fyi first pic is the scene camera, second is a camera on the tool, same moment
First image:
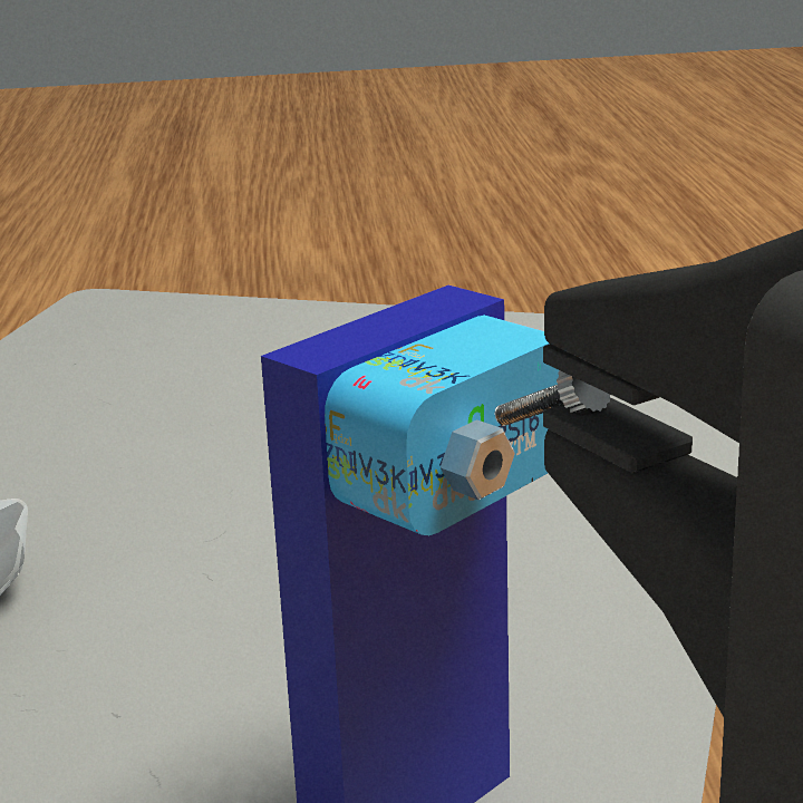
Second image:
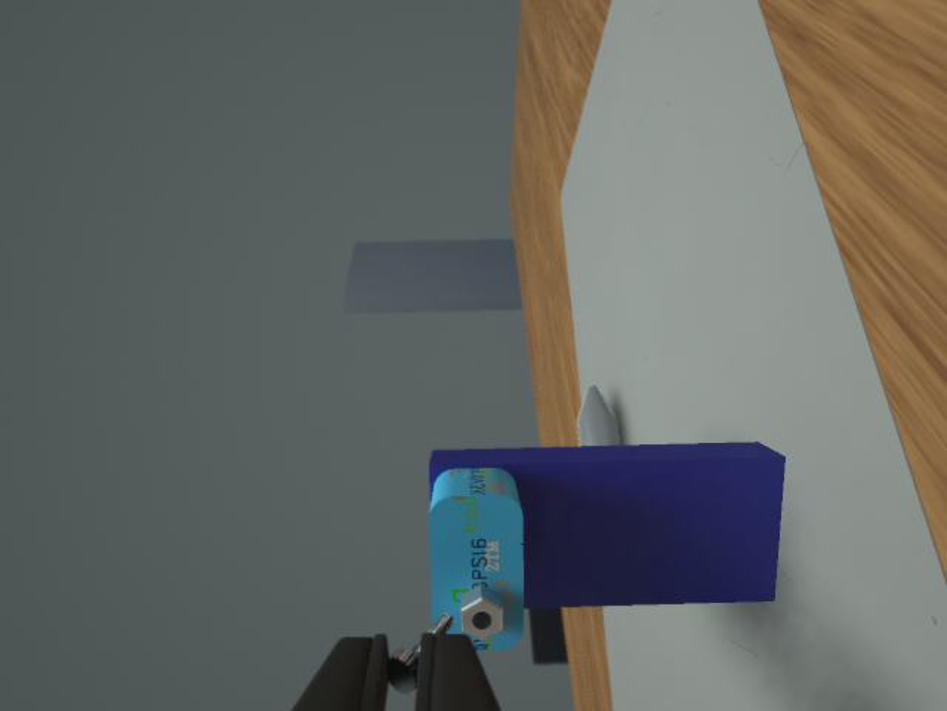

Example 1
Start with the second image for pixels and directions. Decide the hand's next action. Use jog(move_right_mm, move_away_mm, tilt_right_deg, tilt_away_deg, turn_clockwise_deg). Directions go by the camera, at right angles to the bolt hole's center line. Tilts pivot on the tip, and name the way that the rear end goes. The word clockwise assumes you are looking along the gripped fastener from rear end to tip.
jog(7.3, 0.9, 29, 0, 0)
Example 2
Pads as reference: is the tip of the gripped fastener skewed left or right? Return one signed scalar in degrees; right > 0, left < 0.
29
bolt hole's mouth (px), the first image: (492, 464)
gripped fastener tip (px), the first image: (502, 415)
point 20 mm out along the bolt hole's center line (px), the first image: (610, 507)
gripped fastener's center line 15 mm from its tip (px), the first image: (579, 388)
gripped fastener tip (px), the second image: (448, 619)
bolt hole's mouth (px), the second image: (481, 620)
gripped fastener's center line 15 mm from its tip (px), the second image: (406, 667)
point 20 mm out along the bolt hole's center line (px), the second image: (485, 699)
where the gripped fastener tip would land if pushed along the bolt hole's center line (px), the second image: (448, 616)
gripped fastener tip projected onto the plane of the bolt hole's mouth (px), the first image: (497, 414)
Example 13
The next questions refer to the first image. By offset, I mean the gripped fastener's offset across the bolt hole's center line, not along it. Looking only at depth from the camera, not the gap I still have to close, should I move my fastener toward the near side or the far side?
Toward the far side.
